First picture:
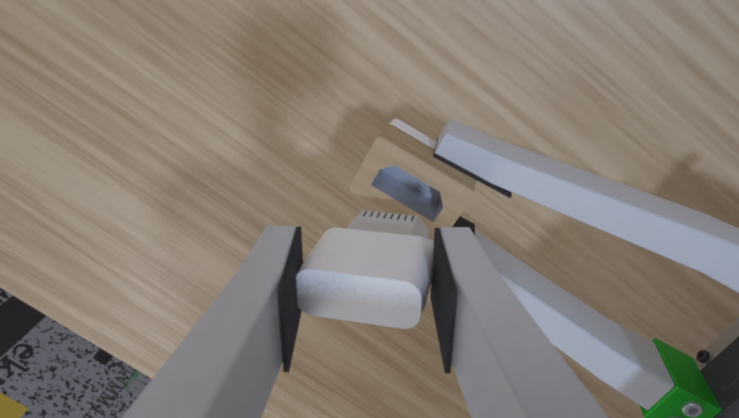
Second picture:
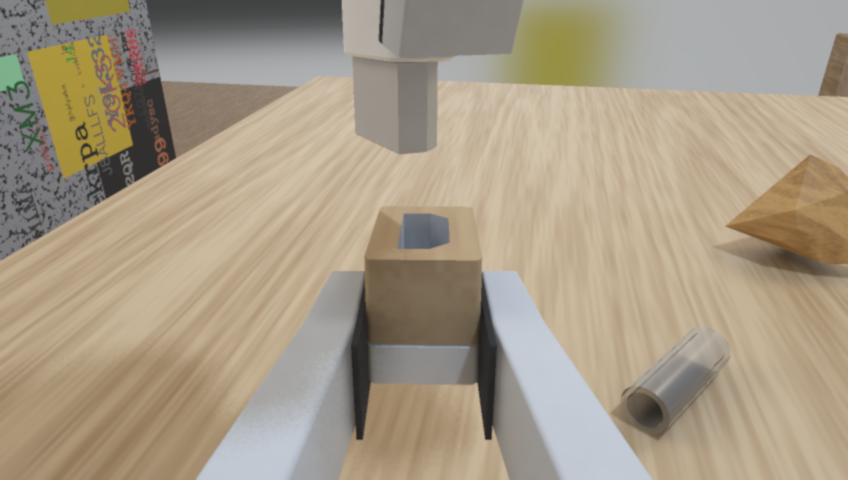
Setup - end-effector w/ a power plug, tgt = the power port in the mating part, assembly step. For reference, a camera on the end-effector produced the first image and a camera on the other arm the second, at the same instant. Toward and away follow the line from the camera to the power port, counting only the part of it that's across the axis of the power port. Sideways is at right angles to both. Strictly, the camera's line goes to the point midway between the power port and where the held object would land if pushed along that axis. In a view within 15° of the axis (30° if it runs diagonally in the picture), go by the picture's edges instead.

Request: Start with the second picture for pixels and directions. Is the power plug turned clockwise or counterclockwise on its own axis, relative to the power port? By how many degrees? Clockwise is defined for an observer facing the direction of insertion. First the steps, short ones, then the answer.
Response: Across its tip, its midline runs from (375, 143) to (418, 140)
Matched to the power port, that would run from (373, 141) to (421, 142)
So it's rolled about 27° counterclockwise
Final answer: 27° counterclockwise
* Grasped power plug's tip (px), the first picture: (389, 227)
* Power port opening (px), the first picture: (409, 191)
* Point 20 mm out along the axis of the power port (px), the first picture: (396, 217)
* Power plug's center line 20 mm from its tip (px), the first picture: (373, 262)
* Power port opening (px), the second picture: (424, 229)
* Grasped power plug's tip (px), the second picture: (397, 141)
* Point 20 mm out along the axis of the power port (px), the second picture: (425, 125)
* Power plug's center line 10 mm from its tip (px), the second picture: (396, 86)
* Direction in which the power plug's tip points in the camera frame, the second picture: [0.00, 0.94, 0.34]
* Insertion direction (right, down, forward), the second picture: [0.00, 0.94, 0.33]
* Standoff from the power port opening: 17.0 mm
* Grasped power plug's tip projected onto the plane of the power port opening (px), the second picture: (398, 229)
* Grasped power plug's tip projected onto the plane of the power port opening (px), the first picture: (401, 204)
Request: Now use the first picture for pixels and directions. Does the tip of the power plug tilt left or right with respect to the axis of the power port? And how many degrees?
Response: 1° left
